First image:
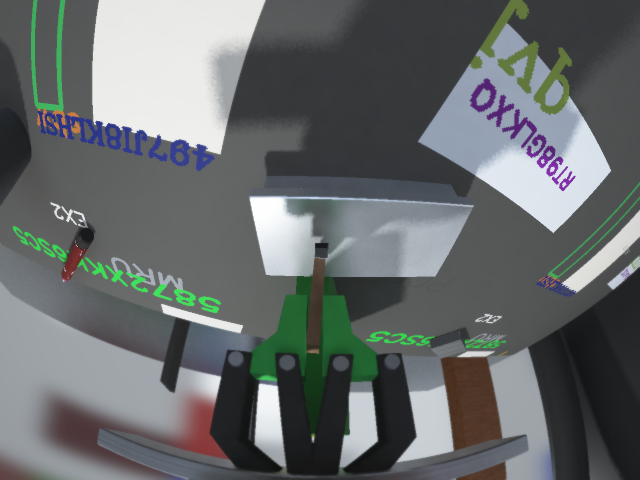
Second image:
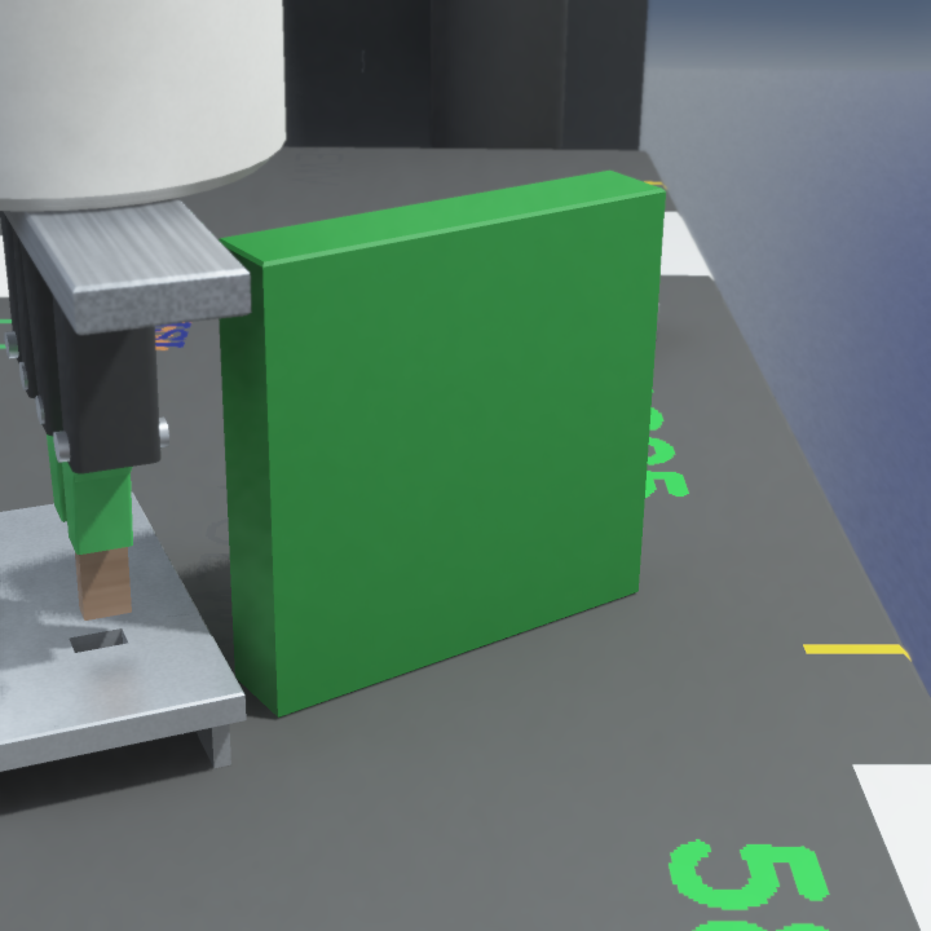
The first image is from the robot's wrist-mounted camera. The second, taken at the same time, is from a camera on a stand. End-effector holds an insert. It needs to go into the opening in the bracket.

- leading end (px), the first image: (319, 264)
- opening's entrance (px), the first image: (321, 250)
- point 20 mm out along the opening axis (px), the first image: (321, 293)
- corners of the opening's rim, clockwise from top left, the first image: (314, 242), (328, 243), (327, 257), (314, 257)
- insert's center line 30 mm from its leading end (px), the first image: (313, 336)
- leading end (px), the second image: (105, 610)
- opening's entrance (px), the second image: (98, 640)
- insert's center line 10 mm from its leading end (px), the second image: (101, 560)
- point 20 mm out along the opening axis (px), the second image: (89, 537)
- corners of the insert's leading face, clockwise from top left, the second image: (79, 608), (126, 599), (131, 612), (84, 621)
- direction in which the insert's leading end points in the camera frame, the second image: [-0.04, 0.88, 0.47]
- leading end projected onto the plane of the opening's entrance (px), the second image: (108, 640)
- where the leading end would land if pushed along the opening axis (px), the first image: (319, 252)

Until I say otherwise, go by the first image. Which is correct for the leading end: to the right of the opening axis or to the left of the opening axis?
left

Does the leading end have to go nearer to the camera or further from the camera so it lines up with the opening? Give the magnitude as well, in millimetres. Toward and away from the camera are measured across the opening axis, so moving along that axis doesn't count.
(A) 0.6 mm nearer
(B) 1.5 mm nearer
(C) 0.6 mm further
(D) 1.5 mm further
B

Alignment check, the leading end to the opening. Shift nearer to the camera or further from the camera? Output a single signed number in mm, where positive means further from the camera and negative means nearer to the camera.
-1.5

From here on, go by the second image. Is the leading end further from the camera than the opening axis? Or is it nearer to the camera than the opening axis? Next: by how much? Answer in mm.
nearer, 0.4 mm
